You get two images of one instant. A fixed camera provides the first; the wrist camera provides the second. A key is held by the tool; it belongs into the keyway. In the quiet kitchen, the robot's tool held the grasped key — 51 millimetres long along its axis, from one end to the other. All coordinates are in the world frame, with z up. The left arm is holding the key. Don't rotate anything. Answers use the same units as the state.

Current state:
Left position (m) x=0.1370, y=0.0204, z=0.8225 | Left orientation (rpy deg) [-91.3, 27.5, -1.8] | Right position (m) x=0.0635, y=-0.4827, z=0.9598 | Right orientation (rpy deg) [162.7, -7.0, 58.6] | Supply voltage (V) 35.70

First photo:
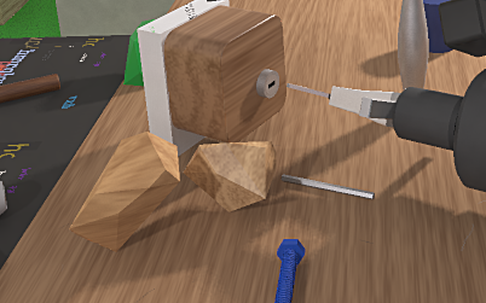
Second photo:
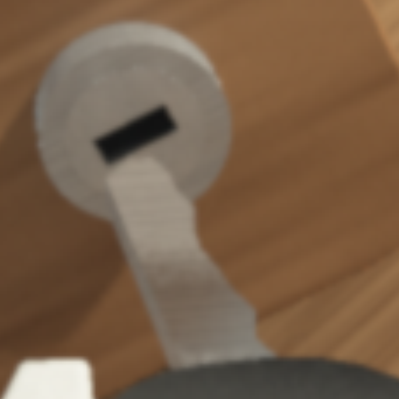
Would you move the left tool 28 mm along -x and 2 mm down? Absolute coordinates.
x=0.1090, y=0.0204, z=0.8205
